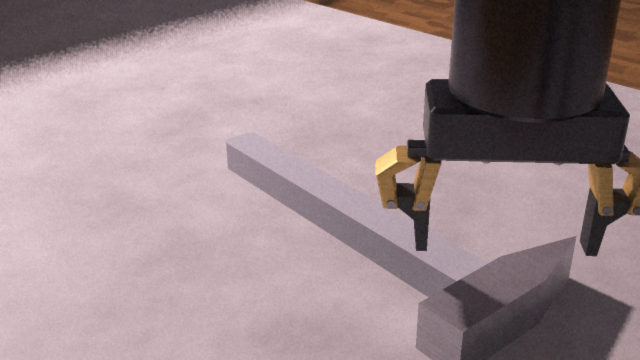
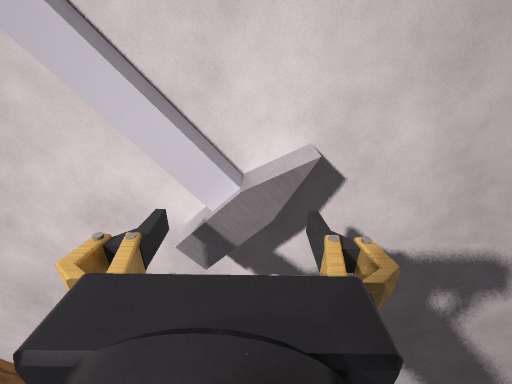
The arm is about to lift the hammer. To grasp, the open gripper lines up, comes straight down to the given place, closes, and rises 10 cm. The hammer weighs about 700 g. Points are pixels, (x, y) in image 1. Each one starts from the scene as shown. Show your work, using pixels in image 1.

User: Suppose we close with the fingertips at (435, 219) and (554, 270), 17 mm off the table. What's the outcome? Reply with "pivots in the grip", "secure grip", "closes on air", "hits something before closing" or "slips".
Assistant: Way in: a finger hits the hammer at (564, 247).
Answer: hits something before closing

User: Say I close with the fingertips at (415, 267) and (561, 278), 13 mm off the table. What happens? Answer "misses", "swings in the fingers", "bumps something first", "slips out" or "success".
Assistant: Way in: a finger hits the hammer at (564, 248).
Answer: bumps something first
